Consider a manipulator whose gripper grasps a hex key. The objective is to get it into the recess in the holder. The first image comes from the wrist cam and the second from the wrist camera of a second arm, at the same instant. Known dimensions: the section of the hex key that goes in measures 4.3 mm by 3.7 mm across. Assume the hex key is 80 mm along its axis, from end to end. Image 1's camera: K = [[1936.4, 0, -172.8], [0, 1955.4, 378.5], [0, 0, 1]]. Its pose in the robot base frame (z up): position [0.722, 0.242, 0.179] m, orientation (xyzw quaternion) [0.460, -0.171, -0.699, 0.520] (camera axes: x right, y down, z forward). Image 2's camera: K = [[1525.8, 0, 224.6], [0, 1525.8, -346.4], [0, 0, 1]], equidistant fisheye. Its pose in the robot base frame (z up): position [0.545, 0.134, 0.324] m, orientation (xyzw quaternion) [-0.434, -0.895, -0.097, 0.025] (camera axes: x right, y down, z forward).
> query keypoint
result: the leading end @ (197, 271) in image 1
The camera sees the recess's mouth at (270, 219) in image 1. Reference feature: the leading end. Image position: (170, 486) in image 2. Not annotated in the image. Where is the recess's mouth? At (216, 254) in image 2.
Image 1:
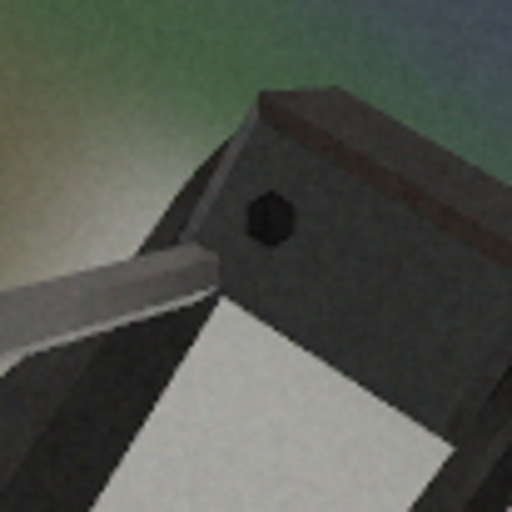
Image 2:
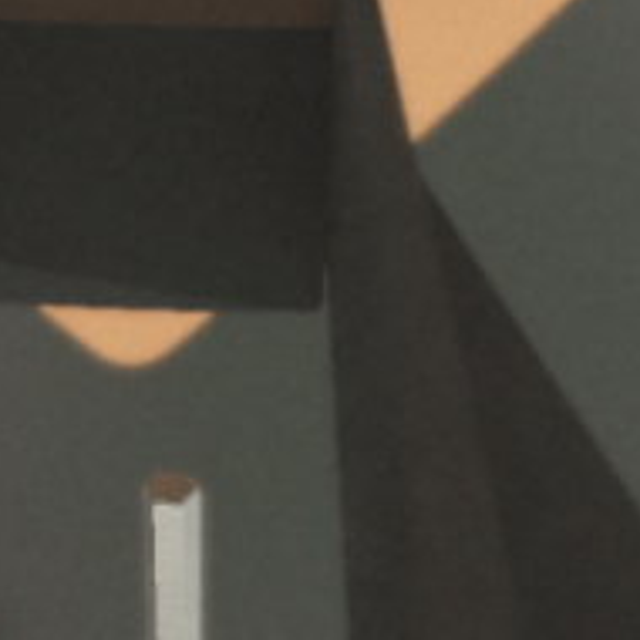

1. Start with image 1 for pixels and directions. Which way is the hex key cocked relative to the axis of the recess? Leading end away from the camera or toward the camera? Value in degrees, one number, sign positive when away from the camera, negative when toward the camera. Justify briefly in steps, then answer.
Leading end at (197, 271)
20 mm back along its center line: (73, 306)
If it were straight, that would be at (74, 303)
The difference has a component of 2.7 px away from the camera
At about 13.71 px/mm, that's 2.7 / 13.71 = 0.2 mm
Its tail end leans asin(0.2 / 20) = 1° that way, so its leading end points toward the camera
Final answer: -1
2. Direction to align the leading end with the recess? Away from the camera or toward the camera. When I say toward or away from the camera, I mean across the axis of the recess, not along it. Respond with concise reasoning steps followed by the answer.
Image 1: leading end at (197, 271), recess at (270, 219)
Image 2: leading end at (170, 486), recess at (216, 254)
Let g be the gap along the axis, d the offset away from image 1's camera, and s the offset downward in image 1
s ≈ 2.6 mm
In image 1 it looks 5.9 mm out along the axis: 0.37 g + 0.93 d - 0.02 s = 5.9
In image 2 it looks 17.9 mm out along the axis: 0.82 g + 0.41 d + 0.4 s = 17.9
Solving: g = 21.7 mm, d = -2.2 mm
Final answer: Away
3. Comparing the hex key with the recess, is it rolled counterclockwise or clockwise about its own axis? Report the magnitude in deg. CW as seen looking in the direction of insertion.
Counterclockwise, 2°
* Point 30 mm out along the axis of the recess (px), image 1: (114, 253)
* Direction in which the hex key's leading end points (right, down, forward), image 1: [0.56, -0.16, 0.81]
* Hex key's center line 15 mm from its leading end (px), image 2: (173, 618)
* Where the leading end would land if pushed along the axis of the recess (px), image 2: (166, 256)
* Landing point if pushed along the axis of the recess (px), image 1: (301, 244)
